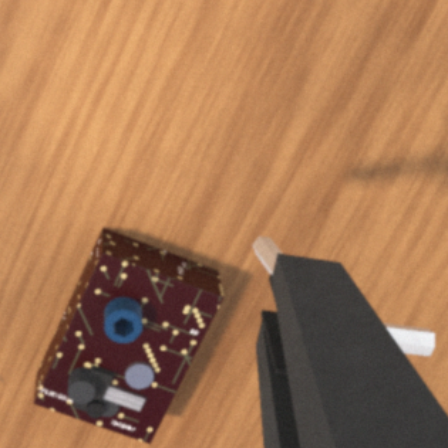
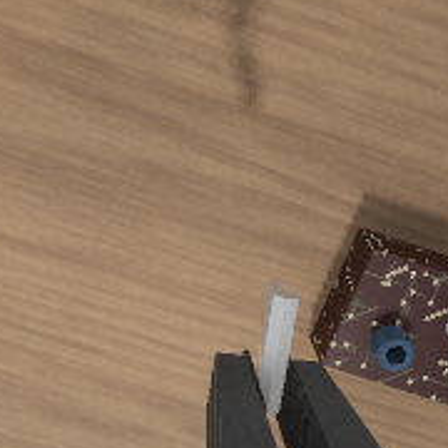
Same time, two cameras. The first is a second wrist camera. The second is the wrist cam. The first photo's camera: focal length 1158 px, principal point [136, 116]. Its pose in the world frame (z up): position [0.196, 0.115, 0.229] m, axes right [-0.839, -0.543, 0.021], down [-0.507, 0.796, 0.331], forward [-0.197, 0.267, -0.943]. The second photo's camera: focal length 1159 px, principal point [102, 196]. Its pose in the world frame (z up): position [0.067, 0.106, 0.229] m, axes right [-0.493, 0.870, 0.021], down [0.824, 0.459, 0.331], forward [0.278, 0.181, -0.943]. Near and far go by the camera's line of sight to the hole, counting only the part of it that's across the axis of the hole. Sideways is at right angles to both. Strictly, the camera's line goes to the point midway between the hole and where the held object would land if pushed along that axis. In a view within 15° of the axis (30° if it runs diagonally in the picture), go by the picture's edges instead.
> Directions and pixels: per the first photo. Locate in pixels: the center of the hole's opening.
[123, 327]

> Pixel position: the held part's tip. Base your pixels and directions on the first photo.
[262, 245]

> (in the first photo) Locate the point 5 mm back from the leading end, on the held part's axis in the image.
[268, 253]

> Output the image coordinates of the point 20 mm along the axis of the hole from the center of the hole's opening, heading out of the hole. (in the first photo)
[124, 380]

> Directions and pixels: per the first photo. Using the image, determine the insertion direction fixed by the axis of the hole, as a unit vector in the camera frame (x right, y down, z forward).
[-0.02, -0.33, 0.94]

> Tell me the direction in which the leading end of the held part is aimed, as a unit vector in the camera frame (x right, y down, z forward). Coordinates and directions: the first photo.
[-0.10, -0.16, 0.98]

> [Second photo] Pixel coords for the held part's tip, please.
[273, 289]

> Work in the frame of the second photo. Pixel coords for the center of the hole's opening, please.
[396, 355]

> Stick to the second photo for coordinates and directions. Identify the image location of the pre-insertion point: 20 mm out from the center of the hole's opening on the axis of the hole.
[423, 404]

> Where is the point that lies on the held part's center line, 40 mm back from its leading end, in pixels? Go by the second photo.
[269, 381]

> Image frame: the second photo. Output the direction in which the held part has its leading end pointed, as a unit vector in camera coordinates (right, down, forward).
[0.16, -0.26, 0.95]

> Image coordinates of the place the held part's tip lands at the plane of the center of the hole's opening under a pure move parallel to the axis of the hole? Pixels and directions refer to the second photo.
[257, 248]

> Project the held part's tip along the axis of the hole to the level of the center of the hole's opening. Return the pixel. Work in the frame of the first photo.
[250, 202]

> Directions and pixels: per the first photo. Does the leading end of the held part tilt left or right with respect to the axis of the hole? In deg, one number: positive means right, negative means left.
-6

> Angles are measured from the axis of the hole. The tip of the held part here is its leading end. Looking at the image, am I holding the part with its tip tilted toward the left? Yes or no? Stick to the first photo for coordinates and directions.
Yes

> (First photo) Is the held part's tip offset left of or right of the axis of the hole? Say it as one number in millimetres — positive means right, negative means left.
29

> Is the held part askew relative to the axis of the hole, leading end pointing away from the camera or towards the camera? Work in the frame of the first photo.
Away

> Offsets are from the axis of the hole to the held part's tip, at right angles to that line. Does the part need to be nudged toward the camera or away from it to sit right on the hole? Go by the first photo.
Away from it

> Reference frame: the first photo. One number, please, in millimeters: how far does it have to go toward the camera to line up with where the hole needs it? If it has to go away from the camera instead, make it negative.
-24 mm

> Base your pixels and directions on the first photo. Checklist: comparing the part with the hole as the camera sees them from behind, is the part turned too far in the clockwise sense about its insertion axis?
No
